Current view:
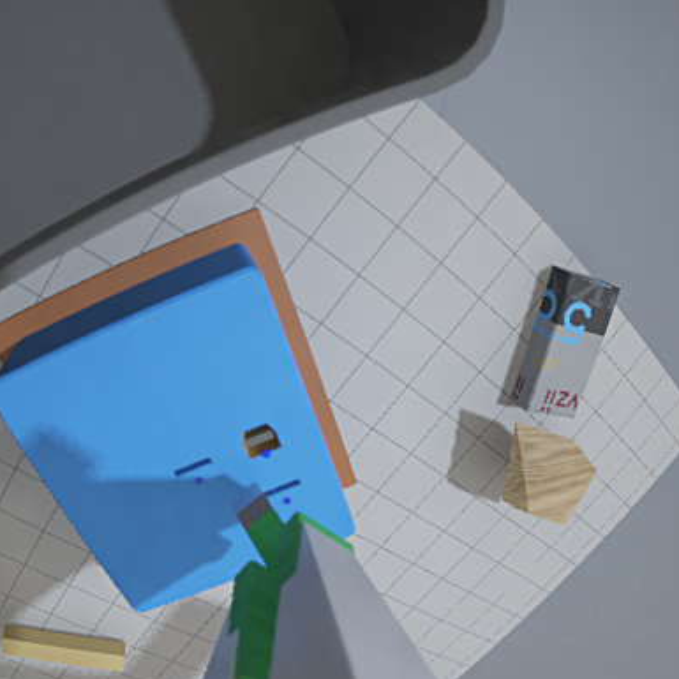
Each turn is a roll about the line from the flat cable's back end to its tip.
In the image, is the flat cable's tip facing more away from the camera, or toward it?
Away
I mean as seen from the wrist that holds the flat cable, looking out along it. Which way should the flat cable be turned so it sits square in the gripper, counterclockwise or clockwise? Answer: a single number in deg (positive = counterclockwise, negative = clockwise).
+20
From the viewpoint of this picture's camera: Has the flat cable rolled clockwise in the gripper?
Yes
